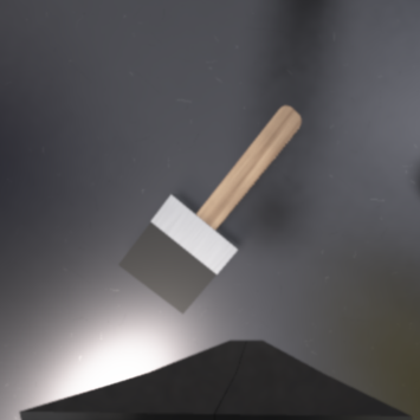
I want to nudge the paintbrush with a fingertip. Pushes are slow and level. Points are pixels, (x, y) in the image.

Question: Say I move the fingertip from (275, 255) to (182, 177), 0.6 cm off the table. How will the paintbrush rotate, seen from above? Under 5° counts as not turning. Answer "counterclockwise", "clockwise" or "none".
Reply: counterclockwise
